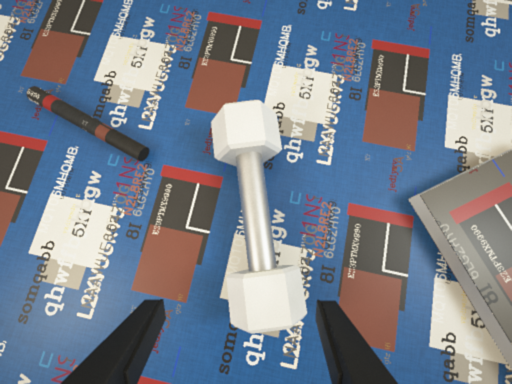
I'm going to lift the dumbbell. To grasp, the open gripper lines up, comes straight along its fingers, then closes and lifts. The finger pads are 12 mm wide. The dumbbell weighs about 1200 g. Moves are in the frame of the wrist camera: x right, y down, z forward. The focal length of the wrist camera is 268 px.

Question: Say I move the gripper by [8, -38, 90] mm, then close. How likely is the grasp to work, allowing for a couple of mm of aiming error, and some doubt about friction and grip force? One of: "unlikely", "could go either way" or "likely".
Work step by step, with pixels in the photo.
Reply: Open fingertips: [210, 215] and [301, 215]
Their height above the table: 38 mm
Way in: clear.
The fingers overlap it by 5 mm from their tips.
They meet a corner or a slope.
That's too steep for friction to hold.
Answer: unlikely

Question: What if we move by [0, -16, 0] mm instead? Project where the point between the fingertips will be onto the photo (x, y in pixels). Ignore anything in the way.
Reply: [239, 277]

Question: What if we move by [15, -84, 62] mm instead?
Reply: [266, 156]
